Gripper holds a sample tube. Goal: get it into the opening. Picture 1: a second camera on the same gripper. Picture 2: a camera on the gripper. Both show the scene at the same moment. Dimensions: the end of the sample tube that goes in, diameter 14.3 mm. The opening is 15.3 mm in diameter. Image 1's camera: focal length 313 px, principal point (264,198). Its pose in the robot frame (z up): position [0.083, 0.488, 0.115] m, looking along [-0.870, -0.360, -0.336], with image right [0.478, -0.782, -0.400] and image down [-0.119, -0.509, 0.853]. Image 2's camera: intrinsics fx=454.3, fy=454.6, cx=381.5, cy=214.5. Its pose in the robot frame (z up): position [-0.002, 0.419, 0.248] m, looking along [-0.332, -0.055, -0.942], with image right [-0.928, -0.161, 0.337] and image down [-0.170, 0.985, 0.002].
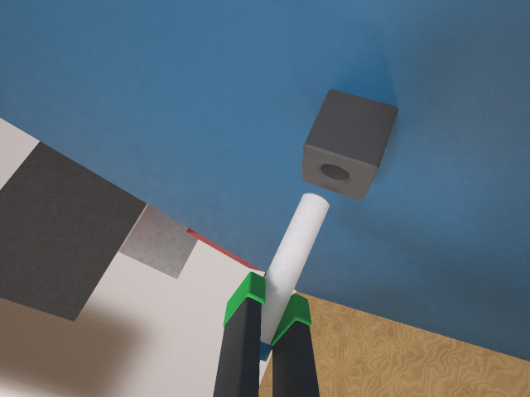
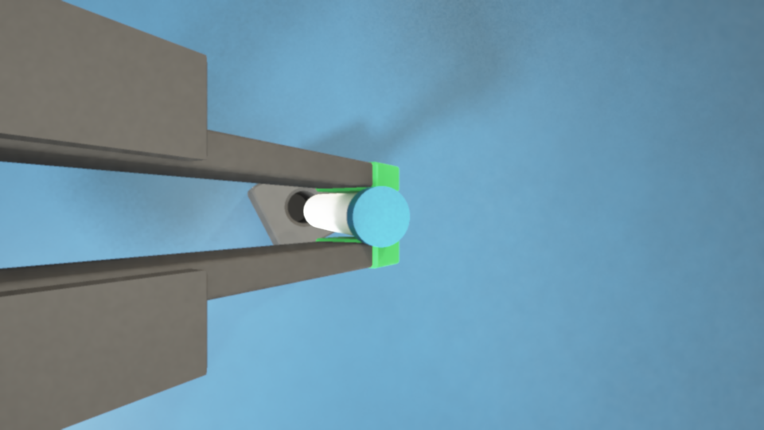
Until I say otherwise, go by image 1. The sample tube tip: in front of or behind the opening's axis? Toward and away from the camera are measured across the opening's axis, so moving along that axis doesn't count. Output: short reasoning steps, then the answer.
Tip at (316,199), opening at (333,174)
Gap along the axis ≈ 15.0 mm
Pushed straight in, it lands at (326,174)
Its miss has a component of 2.8 px away from the viewer
Scale that way ≈ 0.93 px/mm
Offset = 2.8 / 0.93 = 3.0 mm
Final answer: Behind

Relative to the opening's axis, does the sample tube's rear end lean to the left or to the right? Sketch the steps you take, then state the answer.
Tip at (316,199)
50 mm back along its center line: (275,292)
If it were straight, that would be at (278,293)
The difference has a component of 3.7 px to the left
At about 2.24 px/mm, that's 3.7 / 2.24 = 1.7 mm
Its rear end leans asin(1.7 / 50) = 2° that way, so its tip points to the right
Final answer: Left
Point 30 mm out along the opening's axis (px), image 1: (313,226)
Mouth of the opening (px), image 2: (304,207)
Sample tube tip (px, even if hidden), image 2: (319,210)
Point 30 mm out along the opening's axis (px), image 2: (317,205)
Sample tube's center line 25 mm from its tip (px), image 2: (334,212)
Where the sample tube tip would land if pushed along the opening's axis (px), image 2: (313,211)

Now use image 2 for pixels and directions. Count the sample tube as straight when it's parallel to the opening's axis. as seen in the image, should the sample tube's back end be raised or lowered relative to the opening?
it should be raised.

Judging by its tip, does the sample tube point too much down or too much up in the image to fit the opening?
up

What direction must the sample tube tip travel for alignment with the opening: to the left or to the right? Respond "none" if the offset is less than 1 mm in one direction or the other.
Left

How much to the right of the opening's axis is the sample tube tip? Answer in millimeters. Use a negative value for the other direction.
4.0
